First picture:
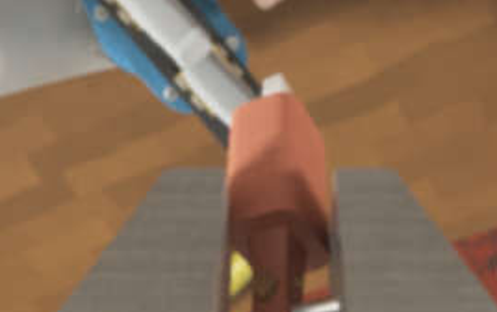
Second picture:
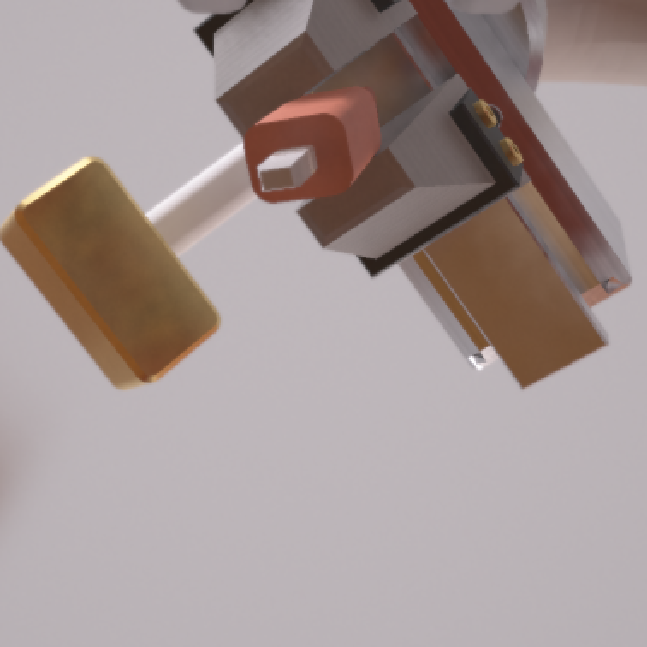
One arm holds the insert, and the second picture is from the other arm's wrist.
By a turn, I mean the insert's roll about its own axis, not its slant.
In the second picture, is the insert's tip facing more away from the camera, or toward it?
Toward

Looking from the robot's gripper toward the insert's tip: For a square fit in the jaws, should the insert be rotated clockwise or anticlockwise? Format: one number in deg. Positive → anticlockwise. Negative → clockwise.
-26

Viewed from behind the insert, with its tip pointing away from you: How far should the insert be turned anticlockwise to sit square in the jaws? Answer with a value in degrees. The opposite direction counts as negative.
-26

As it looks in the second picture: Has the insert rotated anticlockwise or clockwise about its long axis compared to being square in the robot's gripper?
Clockwise

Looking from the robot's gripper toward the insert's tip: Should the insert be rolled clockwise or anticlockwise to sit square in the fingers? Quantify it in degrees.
Clockwise, 26 degrees
